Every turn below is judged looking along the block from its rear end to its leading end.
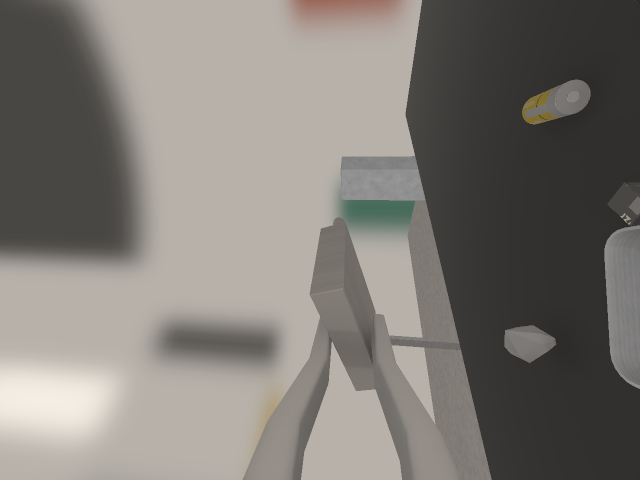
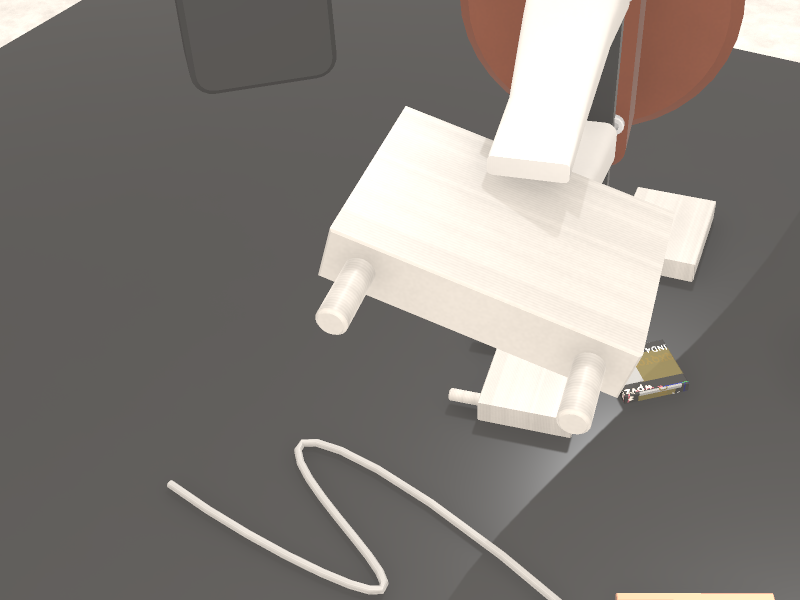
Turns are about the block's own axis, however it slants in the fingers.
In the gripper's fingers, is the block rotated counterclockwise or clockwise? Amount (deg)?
Counterclockwise, 17°

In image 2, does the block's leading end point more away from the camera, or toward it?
Toward
